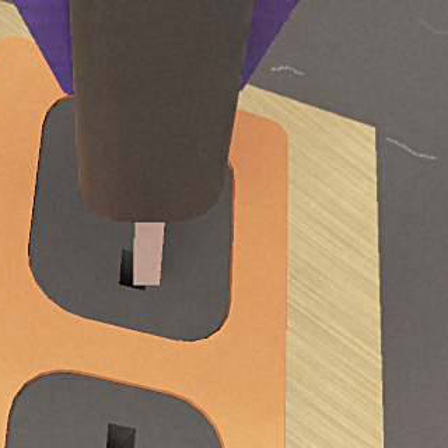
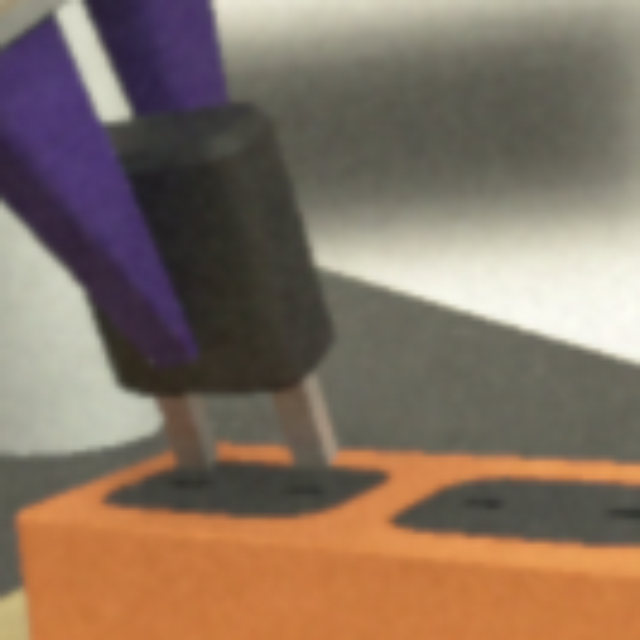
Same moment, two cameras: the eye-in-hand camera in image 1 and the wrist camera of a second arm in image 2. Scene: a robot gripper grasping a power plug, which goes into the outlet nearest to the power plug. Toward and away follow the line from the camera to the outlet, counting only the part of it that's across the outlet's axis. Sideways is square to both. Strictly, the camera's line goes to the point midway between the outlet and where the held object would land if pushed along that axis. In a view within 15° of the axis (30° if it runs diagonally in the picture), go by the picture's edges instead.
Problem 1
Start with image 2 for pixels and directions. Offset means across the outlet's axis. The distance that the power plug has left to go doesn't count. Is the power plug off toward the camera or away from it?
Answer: toward
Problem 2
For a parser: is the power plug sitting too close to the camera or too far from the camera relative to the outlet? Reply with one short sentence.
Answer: It is too close to the camera.
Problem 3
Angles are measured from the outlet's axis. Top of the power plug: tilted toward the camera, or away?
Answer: Toward
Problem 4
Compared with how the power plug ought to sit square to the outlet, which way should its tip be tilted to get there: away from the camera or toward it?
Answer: Toward it
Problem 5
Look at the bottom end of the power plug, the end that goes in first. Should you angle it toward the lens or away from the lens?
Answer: toward
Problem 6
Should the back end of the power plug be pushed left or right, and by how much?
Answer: Right, 12°
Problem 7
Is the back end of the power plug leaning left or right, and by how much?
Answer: Left, 12°
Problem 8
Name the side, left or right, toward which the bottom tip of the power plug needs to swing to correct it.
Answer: left
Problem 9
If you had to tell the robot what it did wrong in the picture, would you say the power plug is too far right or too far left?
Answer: I'd say it's too far right.
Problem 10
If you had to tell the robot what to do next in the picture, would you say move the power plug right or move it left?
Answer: I'd say move it left.
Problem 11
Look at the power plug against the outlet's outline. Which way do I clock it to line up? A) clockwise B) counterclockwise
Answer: A
